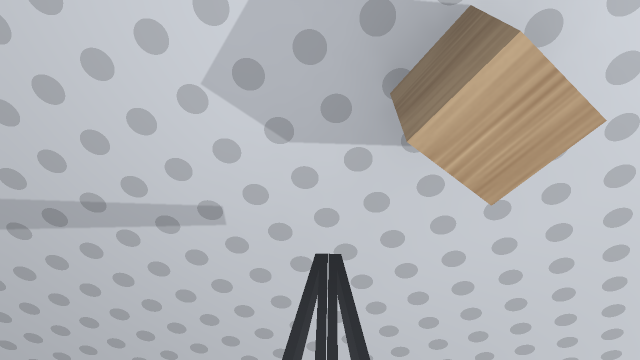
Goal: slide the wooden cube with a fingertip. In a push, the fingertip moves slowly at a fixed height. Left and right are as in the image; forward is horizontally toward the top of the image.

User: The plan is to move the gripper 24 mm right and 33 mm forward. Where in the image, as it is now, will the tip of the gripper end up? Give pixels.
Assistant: (454, 149)

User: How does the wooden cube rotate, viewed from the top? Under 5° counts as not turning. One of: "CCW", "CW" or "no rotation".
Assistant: no rotation

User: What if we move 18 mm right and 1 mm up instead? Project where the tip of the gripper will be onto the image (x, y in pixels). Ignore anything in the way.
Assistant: (403, 270)
